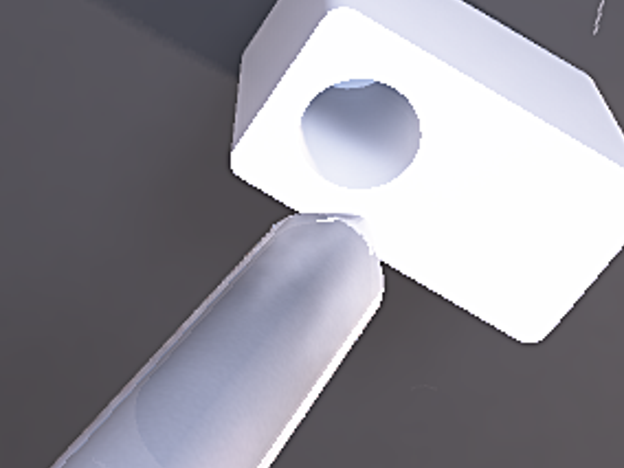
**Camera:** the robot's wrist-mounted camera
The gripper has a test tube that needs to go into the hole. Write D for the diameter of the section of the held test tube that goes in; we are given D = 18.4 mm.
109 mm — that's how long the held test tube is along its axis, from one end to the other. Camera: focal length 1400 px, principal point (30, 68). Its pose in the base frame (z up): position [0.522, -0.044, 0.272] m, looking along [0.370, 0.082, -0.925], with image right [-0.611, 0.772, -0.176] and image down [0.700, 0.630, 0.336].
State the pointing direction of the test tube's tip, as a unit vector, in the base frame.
[-0.21, 0.27, -0.94]
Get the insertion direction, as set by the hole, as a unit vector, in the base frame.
[0.00, 0.00, -1.00]
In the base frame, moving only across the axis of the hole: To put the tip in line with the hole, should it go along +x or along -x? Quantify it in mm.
-x, 5 mm
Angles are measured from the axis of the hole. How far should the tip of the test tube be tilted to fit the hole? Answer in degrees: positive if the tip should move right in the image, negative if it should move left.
-20°
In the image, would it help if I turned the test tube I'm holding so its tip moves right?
No
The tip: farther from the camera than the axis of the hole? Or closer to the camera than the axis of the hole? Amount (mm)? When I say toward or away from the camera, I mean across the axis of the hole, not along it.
farther, 5 mm
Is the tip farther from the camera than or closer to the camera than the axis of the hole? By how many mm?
farther, 5 mm
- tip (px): (356, 227)
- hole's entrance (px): (359, 134)
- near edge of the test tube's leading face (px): (354, 213)
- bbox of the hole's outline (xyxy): [298, 78, 421, 189]
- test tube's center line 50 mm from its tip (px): (229, 386)
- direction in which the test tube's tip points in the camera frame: [0.50, -0.30, 0.81]
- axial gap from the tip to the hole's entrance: 24 mm
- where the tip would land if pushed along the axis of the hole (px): (350, 165)
